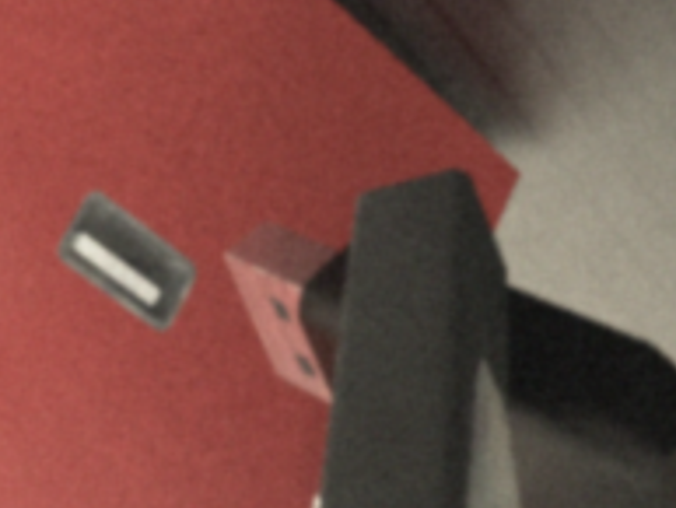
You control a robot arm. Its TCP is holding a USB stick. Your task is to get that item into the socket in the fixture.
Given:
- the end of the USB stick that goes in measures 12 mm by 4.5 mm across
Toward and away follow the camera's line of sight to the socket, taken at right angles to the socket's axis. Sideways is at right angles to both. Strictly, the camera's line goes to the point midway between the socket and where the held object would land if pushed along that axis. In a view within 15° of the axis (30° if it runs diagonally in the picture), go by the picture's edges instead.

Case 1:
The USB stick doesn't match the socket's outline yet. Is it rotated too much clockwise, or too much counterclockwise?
It's rotated too much clockwise.

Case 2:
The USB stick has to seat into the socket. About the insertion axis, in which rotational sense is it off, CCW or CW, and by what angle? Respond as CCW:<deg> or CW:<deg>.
CW:22.5
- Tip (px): (271, 296)
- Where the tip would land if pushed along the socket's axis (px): (132, 267)

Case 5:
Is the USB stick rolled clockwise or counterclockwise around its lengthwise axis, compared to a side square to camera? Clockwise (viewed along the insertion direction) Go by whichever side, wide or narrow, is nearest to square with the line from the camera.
Clockwise
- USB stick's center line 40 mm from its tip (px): (655, 483)

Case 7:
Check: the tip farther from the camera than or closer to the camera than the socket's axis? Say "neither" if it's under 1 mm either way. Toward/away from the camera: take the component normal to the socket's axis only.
neither

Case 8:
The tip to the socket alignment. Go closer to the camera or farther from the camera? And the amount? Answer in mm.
Closer, 0.5 mm

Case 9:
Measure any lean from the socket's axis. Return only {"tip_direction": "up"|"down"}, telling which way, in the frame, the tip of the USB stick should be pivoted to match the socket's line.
{"tip_direction": "down"}

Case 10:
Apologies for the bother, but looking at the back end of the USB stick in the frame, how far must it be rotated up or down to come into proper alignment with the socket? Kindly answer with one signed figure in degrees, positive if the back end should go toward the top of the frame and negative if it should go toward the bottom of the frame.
+8.7°
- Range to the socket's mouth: 16.6 cm
